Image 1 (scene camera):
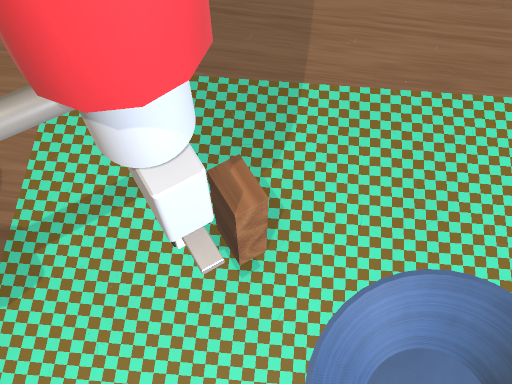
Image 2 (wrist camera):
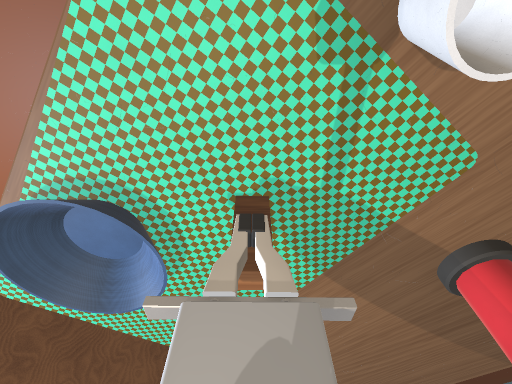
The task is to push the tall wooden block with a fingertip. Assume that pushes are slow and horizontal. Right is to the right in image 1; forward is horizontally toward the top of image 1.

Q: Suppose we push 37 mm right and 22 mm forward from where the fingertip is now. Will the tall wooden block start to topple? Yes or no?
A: Yes
